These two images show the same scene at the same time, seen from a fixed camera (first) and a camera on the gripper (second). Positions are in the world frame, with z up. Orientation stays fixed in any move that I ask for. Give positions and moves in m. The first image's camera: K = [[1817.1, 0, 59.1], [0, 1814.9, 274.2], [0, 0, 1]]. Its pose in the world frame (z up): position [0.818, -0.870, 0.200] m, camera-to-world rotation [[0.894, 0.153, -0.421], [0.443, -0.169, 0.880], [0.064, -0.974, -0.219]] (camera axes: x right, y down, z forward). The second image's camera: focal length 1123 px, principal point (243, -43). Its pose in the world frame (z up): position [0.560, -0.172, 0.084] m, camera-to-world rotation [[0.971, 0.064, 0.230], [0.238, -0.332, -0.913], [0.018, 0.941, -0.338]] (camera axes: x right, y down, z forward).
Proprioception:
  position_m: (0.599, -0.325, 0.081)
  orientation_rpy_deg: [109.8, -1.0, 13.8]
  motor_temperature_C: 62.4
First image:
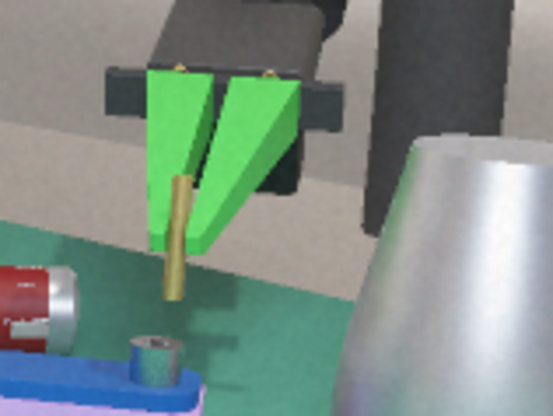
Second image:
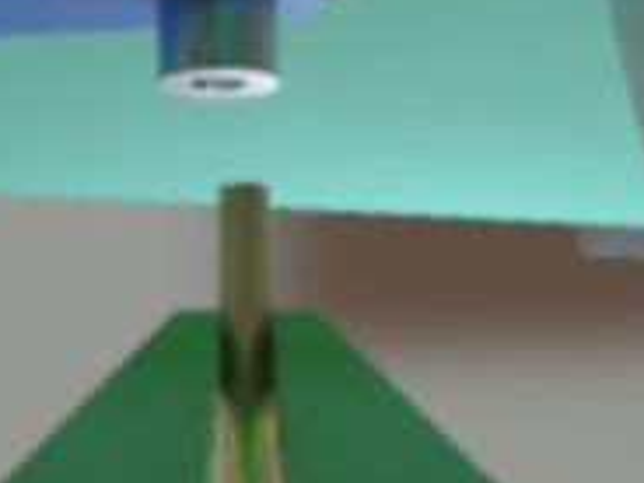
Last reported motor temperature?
62.4 C
